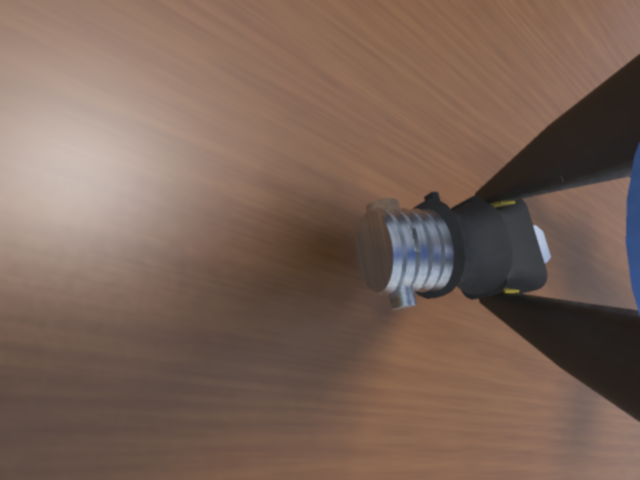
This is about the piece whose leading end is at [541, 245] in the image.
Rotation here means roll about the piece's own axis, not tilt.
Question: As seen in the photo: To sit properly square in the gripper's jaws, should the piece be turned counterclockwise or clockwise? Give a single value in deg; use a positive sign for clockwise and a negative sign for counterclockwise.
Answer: 16
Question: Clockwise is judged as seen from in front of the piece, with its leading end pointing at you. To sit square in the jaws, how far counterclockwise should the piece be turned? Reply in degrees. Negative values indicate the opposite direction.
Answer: 16
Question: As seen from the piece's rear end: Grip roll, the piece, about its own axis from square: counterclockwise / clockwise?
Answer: counterclockwise
